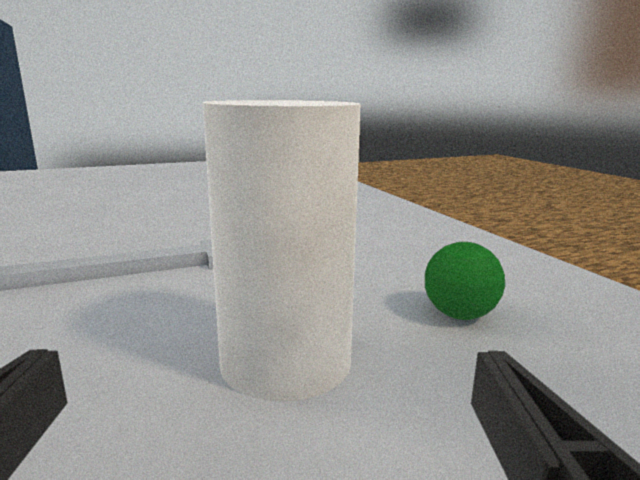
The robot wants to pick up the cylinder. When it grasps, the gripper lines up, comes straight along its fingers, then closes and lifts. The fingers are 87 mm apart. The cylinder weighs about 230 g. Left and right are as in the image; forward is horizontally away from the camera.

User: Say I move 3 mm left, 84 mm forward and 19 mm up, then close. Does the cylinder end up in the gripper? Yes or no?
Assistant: Yes

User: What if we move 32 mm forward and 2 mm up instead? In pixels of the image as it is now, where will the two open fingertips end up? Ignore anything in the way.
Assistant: (123, 301) and (438, 302)

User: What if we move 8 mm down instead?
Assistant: (69, 406) and (469, 407)

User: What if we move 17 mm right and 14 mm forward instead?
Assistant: (163, 342) and (523, 344)
